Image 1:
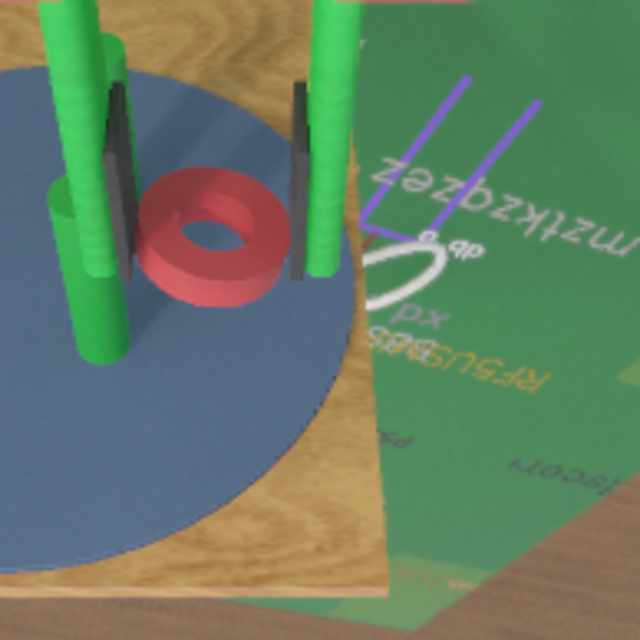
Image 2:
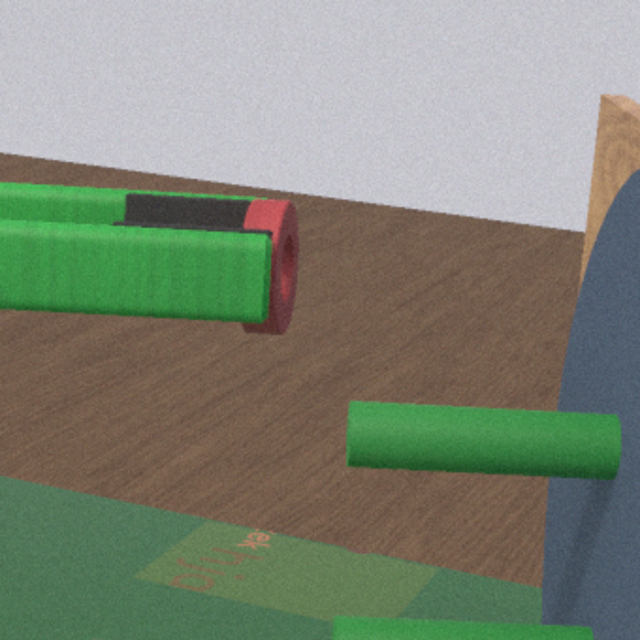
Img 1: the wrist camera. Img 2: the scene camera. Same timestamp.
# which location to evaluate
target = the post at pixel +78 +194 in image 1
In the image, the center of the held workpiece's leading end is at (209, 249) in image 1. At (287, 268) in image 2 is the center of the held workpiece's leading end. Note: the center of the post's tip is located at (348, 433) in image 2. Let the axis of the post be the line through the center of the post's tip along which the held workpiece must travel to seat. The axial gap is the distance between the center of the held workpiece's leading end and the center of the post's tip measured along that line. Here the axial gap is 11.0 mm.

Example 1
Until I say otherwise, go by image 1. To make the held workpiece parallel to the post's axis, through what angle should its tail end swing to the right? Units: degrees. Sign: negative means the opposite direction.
-10.9

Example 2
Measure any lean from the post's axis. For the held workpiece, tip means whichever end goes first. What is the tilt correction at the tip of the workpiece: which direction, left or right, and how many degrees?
Right, 10.9°

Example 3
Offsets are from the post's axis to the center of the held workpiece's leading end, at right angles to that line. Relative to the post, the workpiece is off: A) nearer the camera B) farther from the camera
A

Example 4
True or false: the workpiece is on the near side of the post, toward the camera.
True

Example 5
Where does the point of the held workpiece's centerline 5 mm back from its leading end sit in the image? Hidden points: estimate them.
(214, 227)

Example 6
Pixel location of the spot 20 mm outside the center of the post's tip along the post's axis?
(63, 108)

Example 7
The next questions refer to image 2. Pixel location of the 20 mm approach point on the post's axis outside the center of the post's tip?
(225, 427)

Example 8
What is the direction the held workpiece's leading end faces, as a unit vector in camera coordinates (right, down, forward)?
[0.99, 0.08, -0.13]

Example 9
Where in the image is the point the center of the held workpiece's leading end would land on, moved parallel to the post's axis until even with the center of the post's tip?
(351, 272)

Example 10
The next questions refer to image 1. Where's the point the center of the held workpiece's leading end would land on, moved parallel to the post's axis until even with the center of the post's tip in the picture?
(211, 293)
